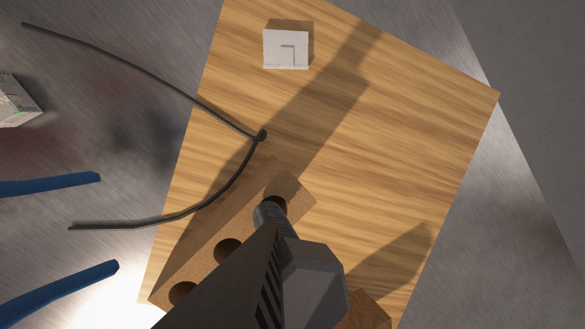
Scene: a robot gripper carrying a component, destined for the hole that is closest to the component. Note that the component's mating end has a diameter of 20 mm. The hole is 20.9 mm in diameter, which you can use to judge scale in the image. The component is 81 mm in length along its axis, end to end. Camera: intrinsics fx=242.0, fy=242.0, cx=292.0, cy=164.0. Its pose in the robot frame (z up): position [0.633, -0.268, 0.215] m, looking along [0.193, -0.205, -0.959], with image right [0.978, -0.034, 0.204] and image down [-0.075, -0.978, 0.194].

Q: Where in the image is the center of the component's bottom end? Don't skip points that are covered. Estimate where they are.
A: (267, 214)
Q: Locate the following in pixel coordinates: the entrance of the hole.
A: (273, 210)
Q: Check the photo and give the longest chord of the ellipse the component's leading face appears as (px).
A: 28 px
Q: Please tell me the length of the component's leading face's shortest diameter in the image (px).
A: 26 px
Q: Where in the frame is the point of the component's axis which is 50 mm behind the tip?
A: (285, 256)
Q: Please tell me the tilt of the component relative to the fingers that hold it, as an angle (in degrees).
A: 17 deg
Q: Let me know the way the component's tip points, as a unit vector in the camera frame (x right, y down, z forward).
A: [-0.26, -0.18, 0.95]
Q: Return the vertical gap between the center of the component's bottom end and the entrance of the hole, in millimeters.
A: 6 mm
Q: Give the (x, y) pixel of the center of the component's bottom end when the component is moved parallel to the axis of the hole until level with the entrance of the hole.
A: (266, 211)
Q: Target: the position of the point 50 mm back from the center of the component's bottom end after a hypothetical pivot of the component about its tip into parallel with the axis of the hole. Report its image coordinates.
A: (279, 258)
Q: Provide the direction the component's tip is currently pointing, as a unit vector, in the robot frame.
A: [-0.06, -0.01, -1.00]
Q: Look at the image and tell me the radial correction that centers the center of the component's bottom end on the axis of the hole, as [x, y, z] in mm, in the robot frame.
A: [4.7, 0.1, 0.0]
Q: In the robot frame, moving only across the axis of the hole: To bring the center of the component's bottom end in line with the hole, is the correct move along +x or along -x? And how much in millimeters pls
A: +x, 5 mm
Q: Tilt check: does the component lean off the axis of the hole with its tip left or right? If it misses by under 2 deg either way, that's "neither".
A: Left
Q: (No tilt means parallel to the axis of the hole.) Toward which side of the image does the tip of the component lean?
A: Left
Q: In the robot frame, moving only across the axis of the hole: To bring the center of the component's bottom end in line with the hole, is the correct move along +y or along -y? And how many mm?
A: 0 mm
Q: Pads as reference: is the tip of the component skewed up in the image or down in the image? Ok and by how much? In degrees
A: 0 deg
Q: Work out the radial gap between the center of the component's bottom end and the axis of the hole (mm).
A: 5 mm
